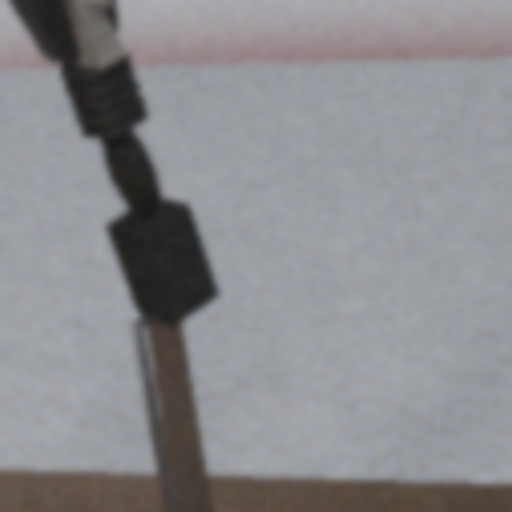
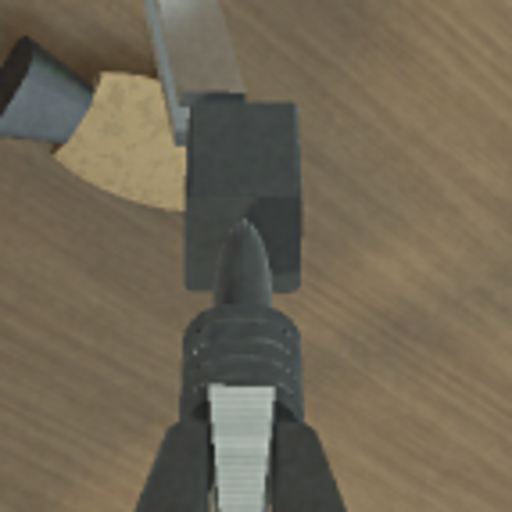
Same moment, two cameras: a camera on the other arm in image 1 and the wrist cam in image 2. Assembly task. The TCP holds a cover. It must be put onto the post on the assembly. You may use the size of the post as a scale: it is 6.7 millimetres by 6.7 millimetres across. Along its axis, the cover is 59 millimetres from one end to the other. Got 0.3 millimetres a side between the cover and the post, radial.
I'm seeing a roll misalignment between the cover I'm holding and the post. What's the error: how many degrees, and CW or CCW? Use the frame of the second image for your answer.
7° CCW

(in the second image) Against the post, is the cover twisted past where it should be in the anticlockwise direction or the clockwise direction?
anticlockwise

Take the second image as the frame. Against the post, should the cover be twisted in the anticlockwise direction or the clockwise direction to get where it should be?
clockwise

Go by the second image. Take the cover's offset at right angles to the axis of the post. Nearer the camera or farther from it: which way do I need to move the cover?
Nearer the camera.

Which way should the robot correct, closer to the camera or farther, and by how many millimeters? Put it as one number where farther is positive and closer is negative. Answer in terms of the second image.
-3.5 mm

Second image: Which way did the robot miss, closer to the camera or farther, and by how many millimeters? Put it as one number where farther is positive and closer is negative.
+3.5 mm

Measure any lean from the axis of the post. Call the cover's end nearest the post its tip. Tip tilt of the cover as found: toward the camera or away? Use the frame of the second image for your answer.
As found, the tip is tilted 4° away from the camera.

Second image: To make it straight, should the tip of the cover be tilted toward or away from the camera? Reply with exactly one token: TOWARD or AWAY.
TOWARD

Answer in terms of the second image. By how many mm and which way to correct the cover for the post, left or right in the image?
2.6 mm left

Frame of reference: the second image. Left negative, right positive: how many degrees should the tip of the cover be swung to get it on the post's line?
-9°
